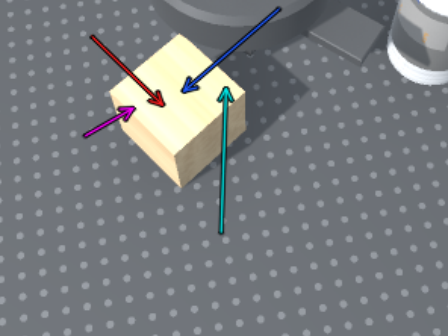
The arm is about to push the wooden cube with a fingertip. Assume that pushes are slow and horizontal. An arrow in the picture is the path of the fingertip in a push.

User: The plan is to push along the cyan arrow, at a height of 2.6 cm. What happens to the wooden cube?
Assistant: It slides, and turns counterclockwise by about 35° (seen from above).
